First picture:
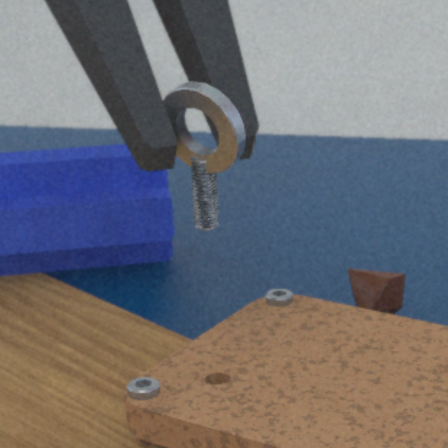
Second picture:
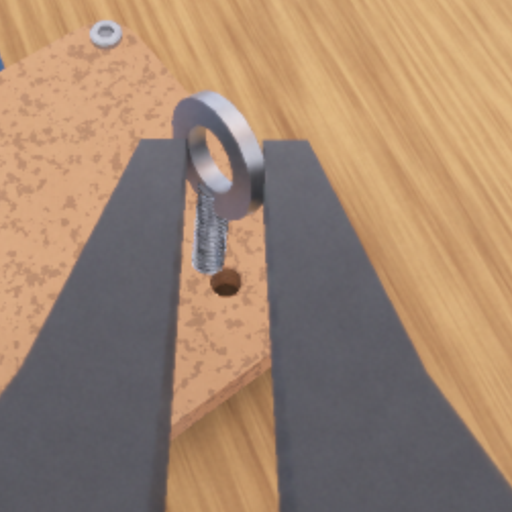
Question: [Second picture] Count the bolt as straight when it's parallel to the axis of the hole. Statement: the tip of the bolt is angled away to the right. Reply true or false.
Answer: false
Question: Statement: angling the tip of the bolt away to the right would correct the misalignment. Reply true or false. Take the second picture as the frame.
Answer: true
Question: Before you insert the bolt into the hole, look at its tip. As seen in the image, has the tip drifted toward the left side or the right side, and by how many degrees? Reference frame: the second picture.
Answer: The left side, 4.2 degrees
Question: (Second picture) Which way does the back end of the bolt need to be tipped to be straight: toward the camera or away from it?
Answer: The back end needs to be tipped toward the camera.
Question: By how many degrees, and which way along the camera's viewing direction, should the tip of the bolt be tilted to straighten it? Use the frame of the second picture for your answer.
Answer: 15.1° away from the camera
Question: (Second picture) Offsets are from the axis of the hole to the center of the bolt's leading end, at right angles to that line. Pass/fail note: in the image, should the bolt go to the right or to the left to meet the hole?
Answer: To the right
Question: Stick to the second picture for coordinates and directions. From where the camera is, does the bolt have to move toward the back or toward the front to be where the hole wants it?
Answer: back
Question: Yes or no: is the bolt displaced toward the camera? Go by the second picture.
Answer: Yes
